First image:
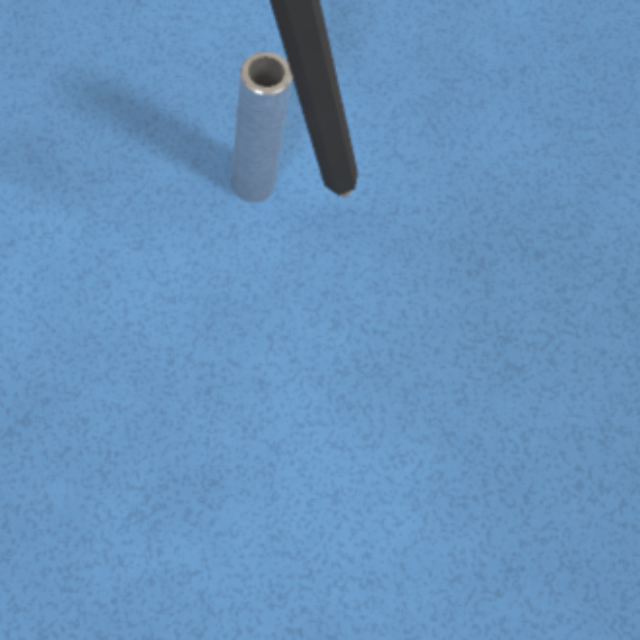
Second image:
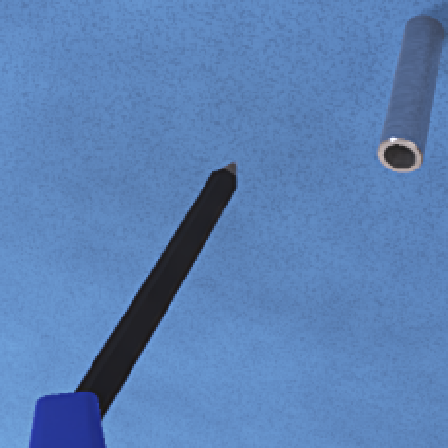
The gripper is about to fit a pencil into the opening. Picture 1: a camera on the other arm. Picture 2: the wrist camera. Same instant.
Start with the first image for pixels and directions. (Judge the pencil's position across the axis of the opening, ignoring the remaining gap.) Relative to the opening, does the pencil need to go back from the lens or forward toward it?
Back from the lens, 34.2 mm.
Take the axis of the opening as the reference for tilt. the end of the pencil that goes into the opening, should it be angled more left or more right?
left
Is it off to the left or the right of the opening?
right
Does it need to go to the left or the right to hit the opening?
left
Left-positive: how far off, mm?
-21.5 mm
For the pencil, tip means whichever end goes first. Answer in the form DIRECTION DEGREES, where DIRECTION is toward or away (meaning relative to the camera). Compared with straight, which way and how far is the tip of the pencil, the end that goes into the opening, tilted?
away 7
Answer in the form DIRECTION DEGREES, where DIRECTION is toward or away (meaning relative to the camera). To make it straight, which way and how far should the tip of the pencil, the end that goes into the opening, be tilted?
toward 7
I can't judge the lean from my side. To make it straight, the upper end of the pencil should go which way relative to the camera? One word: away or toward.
away
